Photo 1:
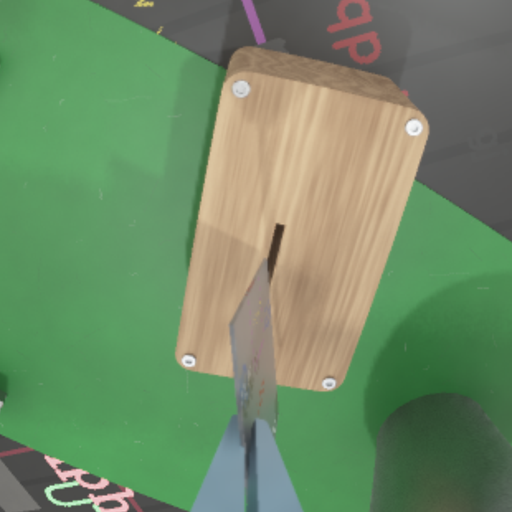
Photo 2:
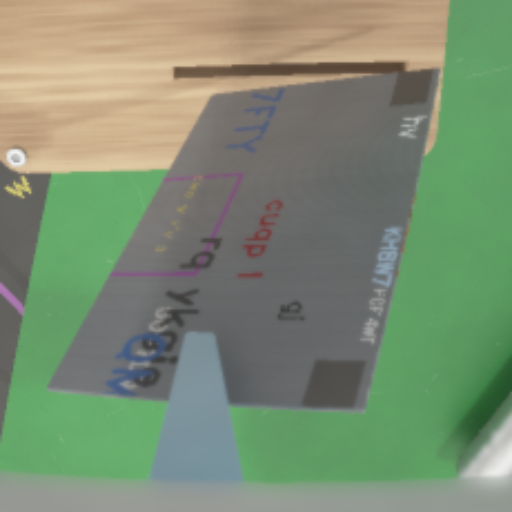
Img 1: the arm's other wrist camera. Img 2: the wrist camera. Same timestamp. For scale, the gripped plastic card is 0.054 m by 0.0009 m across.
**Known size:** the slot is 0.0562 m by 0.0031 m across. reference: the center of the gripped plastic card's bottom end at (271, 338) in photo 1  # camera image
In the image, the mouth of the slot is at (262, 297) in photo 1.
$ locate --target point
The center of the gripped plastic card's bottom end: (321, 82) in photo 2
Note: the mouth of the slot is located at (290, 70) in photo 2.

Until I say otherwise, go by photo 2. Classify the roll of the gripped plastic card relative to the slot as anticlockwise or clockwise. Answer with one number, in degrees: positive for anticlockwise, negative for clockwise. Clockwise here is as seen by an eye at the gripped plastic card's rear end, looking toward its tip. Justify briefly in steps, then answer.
Across its tip, its midline runs from (217, 94) to (434, 69)
Matched to the slot, that would run from (211, 67) to (436, 99)
So it's rolled about 17° anticlockwise
Final answer: 17
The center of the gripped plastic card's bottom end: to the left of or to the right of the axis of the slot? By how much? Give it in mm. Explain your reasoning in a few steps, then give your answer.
Tip at (321, 82), slot at (290, 70)
Gap along the axis ≈ 15.5 mm
Pushed straight in, it lands at (313, 54)
Its miss has a component of 26.2 px to the right
Scale that way ≈ 4.19 px/mm
Offset = 26.2 / 4.19 = 6.3 mm
Final answer: Right, 6.3 mm
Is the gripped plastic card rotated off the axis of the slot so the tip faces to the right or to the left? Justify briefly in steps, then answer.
Tip at (321, 82)
50 mm back along its center line: (257, 238)
If it were straight, that would be at (352, 210)
The difference has a component of 99.5 px to the left
At about 5.8 px/mm, that's 99.5 / 5.8 = 17.2 mm
Its rear end leans asin(17.2 / 50) = 20° that way, so its tip points to the right
Final answer: Right
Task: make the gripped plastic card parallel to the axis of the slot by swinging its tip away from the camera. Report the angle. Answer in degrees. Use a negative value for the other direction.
5
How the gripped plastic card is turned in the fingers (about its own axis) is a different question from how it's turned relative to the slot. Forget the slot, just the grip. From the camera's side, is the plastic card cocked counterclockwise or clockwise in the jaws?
counterclockwise
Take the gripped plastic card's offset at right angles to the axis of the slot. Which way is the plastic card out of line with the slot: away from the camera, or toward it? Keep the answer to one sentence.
It is out of line toward the camera.
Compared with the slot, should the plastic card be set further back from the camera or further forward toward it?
Further back
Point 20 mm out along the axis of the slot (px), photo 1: (263, 330)
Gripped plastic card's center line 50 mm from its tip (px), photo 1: (259, 392)
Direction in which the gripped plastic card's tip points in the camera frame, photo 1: [0.08, -0.18, 0.98]
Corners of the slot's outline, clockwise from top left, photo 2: (172, 67), (406, 62), (405, 73), (173, 79)
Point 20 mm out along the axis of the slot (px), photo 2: (297, 108)
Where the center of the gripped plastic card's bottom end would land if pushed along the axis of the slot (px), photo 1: (271, 312)
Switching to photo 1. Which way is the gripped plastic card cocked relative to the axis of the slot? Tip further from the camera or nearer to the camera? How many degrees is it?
Further, 20°
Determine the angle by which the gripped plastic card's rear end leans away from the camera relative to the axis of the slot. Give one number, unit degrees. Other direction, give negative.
-20
